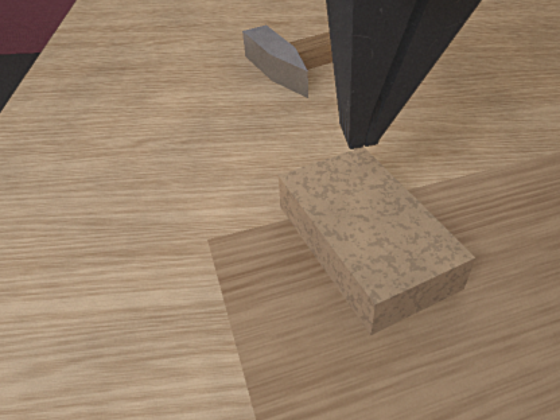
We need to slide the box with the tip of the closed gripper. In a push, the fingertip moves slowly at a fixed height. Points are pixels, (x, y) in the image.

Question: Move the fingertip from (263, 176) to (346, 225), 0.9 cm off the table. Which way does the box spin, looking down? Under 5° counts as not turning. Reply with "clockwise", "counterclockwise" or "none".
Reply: none
